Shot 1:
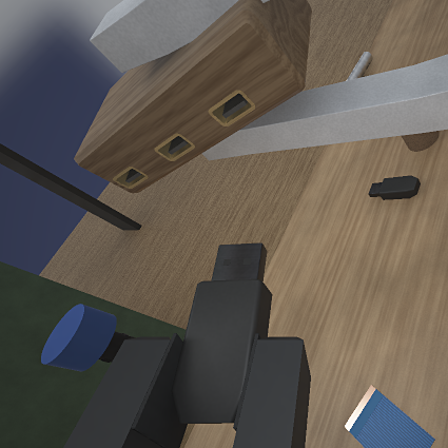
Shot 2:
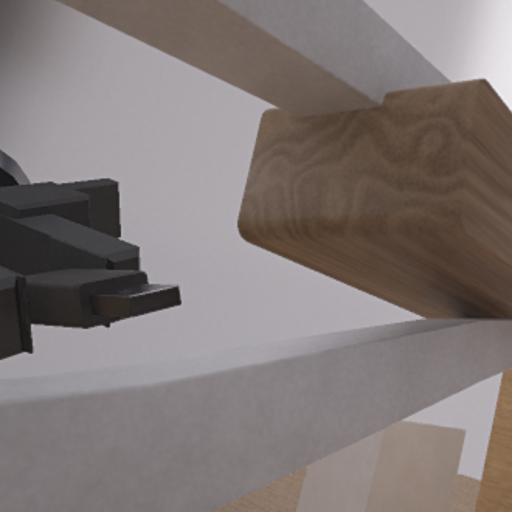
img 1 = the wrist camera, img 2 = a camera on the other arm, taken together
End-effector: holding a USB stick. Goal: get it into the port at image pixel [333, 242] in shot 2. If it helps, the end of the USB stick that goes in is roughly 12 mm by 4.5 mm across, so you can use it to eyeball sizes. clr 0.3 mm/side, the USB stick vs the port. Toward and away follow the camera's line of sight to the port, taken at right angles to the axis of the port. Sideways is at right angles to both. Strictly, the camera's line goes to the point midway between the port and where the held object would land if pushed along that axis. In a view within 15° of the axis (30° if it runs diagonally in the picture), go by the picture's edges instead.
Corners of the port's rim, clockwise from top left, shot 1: (211, 112), (239, 92), (252, 106), (224, 124)
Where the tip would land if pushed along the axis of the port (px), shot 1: (262, 135)
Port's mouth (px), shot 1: (231, 109)
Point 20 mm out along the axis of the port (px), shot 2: (254, 245)

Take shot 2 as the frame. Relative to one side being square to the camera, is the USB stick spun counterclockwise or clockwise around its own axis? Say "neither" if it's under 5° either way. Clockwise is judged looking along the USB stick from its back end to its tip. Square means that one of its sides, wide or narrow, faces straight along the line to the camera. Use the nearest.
Clockwise
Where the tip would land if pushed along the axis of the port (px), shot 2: (319, 301)

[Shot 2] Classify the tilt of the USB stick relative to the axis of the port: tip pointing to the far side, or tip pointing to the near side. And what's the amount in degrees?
1° to the far side
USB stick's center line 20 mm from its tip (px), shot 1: (231, 317)

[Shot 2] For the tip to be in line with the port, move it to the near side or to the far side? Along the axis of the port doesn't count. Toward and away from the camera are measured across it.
Far side

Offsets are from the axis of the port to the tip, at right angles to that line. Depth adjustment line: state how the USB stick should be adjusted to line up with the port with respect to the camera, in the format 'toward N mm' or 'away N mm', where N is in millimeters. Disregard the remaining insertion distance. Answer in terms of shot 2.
away 4.5 mm
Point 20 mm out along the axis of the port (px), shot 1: (219, 157)
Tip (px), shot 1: (243, 247)
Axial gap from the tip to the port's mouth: 43.1 mm

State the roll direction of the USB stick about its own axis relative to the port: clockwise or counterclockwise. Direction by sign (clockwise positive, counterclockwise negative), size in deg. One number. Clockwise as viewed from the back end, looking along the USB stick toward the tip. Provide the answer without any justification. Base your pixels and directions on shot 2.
27

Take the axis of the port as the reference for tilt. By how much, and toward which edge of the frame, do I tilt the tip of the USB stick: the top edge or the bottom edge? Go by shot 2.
2° toward the top edge

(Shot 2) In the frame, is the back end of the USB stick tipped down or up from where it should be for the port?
up
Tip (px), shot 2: (156, 300)
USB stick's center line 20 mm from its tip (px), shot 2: (92, 297)

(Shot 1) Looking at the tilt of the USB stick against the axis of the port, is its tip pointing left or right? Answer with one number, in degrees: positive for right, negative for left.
1

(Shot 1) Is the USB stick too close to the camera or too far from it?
Too far
